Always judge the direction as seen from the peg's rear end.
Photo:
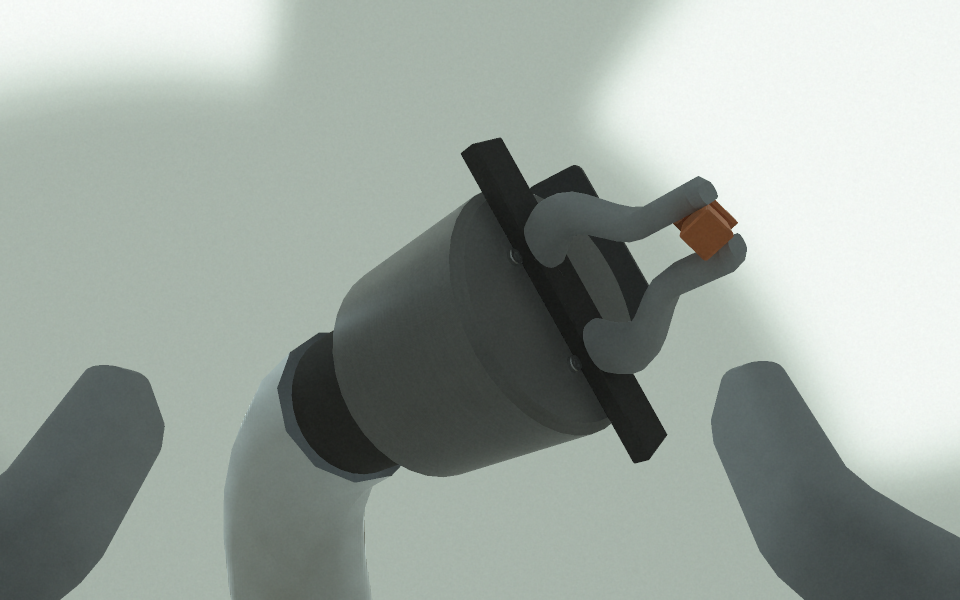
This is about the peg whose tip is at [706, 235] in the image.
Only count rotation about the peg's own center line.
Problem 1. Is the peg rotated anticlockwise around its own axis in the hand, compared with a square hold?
No

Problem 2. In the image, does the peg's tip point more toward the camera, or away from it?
Toward

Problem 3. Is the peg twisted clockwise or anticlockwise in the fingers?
Clockwise
